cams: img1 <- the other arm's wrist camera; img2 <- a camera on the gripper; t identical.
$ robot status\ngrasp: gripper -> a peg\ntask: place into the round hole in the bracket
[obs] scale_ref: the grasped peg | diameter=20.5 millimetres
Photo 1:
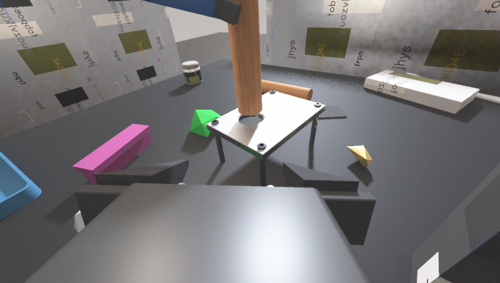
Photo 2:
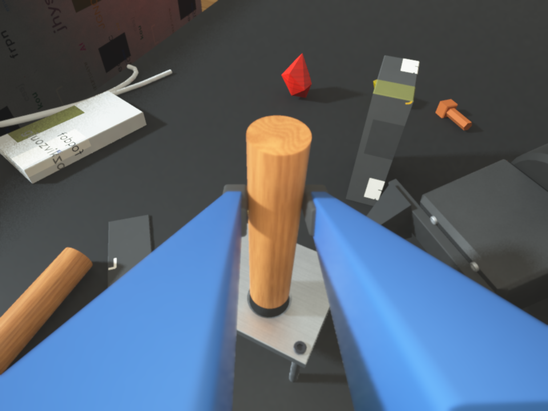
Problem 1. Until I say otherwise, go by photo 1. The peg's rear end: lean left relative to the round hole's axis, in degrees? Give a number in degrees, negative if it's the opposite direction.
0
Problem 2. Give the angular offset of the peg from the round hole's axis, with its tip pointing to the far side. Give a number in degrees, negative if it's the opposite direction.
0
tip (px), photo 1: [250, 109]
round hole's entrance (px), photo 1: [250, 117]
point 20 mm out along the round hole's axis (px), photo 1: [249, 95]
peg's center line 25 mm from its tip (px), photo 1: [247, 80]
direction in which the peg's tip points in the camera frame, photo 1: [0.07, 0.80, 0.60]
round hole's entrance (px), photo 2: [269, 297]
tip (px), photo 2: [269, 290]
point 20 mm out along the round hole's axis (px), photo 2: [270, 277]
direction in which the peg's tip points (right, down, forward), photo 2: [-0.04, 0.67, 0.74]
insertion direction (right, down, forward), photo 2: [-0.04, 0.67, 0.74]
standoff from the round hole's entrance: 8 mm
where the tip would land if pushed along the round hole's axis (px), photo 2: [269, 297]
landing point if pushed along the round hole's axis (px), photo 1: [250, 117]
